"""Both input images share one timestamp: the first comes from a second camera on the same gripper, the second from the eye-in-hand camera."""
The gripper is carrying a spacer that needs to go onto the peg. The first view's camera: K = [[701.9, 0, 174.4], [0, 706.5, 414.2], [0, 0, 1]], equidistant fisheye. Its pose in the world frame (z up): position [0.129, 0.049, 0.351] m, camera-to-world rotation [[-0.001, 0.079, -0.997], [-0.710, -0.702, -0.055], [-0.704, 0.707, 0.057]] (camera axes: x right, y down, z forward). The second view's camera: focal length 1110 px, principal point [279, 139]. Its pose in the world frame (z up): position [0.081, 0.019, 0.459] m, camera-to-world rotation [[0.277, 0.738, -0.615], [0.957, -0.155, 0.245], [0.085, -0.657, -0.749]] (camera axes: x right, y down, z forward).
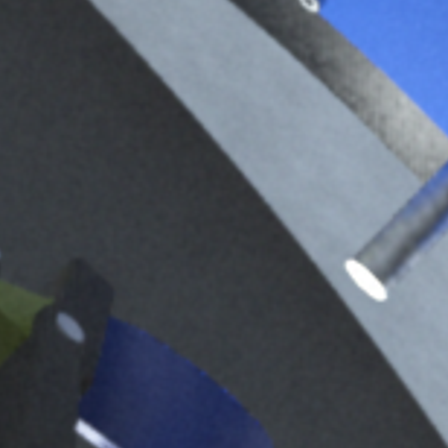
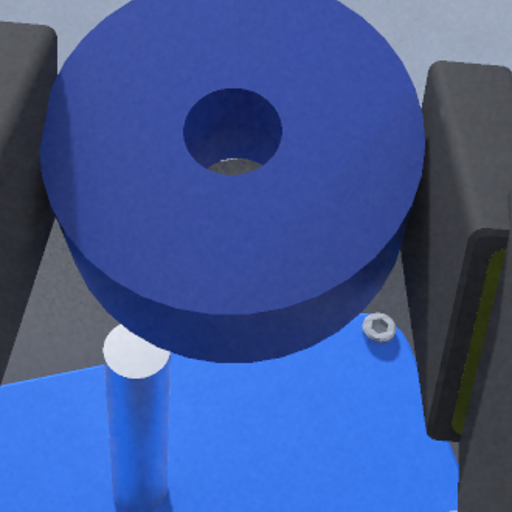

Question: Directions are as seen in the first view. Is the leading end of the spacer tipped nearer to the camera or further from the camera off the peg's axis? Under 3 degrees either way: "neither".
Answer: Further

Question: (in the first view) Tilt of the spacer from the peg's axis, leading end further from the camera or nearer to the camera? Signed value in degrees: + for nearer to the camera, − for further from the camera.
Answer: -11
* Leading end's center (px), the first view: [179, 383]
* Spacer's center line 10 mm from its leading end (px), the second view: [234, 160]

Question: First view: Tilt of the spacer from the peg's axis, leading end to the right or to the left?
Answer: Left

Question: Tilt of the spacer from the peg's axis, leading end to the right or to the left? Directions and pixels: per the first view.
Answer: Left

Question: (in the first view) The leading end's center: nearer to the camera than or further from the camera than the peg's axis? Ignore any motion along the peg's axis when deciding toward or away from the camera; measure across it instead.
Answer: Nearer

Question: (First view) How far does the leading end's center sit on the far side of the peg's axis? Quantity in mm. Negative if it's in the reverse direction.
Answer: -6
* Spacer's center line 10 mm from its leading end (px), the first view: [146, 428]
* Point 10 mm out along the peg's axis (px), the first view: [331, 316]
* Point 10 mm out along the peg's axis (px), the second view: [136, 312]
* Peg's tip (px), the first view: [366, 280]
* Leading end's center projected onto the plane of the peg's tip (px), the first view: [330, 232]
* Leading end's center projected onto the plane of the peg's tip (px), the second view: [221, 362]
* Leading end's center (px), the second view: [236, 197]
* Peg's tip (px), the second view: [137, 348]
